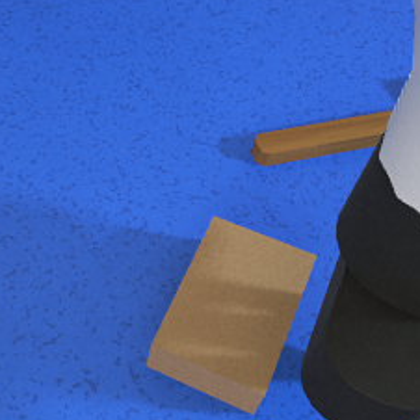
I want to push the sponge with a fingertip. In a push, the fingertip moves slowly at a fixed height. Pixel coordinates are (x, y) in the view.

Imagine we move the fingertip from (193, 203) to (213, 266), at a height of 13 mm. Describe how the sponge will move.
It slides, and turns clockwise by about 10° (seen from above).
